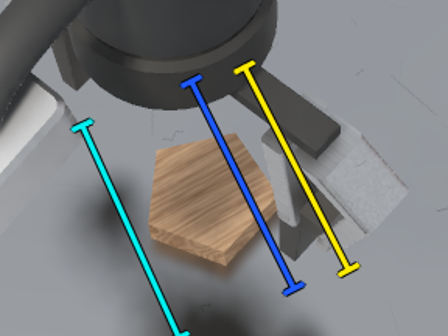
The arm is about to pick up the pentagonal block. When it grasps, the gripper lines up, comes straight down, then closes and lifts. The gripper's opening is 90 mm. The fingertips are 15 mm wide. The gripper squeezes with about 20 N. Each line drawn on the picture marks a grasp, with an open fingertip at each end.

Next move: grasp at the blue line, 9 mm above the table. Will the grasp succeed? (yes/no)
yes
